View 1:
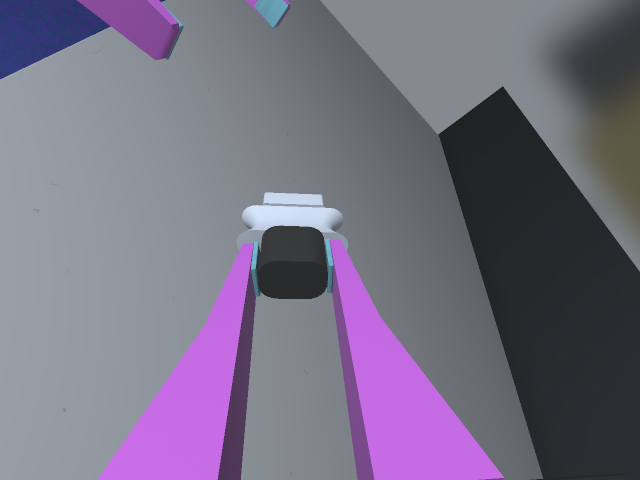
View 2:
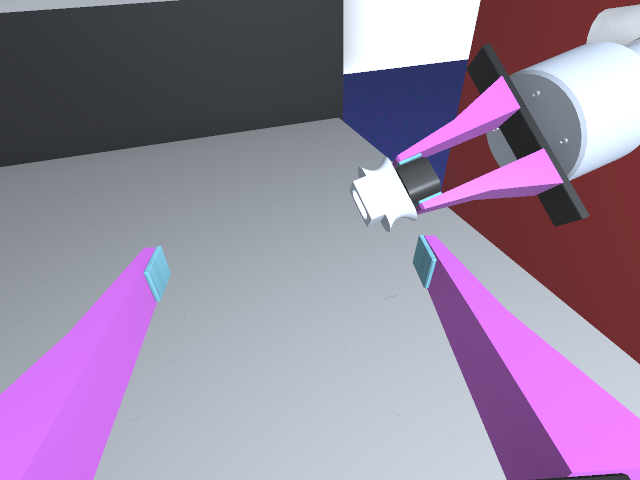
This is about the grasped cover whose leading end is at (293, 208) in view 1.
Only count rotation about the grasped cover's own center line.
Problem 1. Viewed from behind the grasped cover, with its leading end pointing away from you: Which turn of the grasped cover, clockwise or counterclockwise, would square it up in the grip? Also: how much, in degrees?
4° counterclockwise
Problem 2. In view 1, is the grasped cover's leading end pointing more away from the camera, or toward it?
away
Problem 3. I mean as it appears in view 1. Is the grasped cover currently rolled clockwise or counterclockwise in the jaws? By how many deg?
4° clockwise
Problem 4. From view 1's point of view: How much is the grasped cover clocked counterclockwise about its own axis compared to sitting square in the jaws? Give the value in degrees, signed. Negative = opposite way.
-4
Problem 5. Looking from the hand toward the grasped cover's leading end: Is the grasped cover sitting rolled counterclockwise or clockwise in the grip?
clockwise
